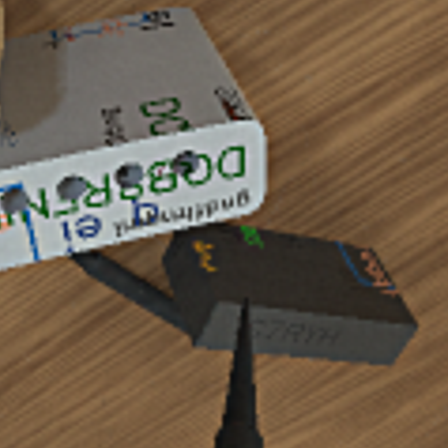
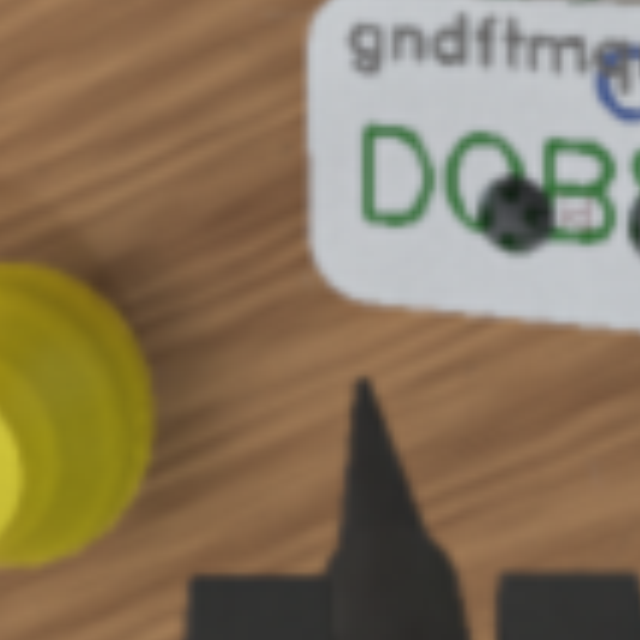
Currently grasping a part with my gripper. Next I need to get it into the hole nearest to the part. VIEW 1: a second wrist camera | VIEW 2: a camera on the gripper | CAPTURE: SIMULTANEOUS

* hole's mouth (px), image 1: (185,163)
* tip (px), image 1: (246,300)
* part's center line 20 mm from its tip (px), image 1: (241,381)
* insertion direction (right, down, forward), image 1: [-0.29, -0.73, 0.62]
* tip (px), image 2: (362,386)
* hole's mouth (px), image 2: (515,214)
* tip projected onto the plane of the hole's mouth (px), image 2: (516,216)
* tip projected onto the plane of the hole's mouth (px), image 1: (185,163)

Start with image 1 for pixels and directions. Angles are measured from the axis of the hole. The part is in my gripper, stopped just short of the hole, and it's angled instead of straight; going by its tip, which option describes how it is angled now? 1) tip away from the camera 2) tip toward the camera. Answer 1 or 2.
1

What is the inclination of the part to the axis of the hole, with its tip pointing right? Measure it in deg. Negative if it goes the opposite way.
+18

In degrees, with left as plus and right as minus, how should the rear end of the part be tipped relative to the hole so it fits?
-18°

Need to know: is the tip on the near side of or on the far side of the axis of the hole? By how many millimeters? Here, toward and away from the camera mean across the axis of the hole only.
near side, 0.1 mm
